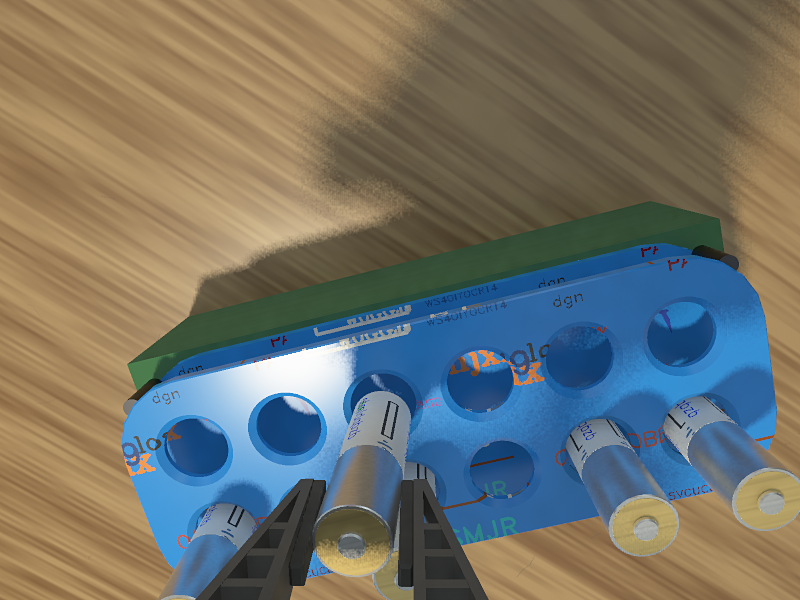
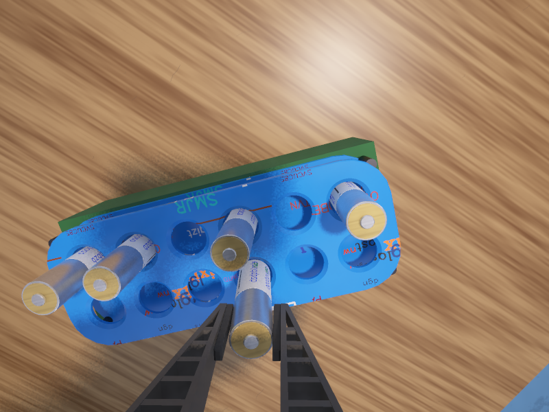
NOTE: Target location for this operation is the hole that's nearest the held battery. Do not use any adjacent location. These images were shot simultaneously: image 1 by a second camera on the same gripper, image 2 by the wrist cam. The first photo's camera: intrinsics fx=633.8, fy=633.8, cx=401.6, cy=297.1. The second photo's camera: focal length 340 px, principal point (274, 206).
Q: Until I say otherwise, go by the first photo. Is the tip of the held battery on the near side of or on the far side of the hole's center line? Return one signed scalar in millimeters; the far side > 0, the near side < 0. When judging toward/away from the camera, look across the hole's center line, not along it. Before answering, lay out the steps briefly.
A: The first photo: tip at (382, 417), hole at (383, 407)
The second photo: tip at (254, 273), hole at (254, 276)
Let g be the gap along the axis, d the offset away from the first photo's camera, and s the offset to the right in the first photo
s ≈ 0.1 mm
In the first photo it looks 2.5 mm out along the axis: 0.4 g + 0.91 d = 2.5
In the second photo it looks -1.3 mm out along the axis: 0.44 g - 0.9 d + 0.05 s = -1.3
Solving: g = 1.4 mm, d = 2.1 mm
=> 2.1

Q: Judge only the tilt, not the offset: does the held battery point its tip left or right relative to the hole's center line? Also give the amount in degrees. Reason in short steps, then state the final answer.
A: Tip at (382, 417)
50 mm back along its center line: (352, 542)
If it were straight, that would be at (367, 541)
The difference has a component of 15.3 px left
At about 5.86 px/mm, that's 15.3 / 5.86 = 2.6 mm
Its back end leans asin(2.6 / 50) = 3° that way, so its tip points right
=> Right, 3°
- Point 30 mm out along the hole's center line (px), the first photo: (376, 467)
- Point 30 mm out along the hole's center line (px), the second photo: (248, 311)
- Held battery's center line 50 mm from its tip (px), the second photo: (251, 340)
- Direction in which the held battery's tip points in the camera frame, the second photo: [-0.03, -0.23, 0.97]
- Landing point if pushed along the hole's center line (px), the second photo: (254, 272)
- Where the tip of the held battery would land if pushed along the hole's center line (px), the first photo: (382, 415)
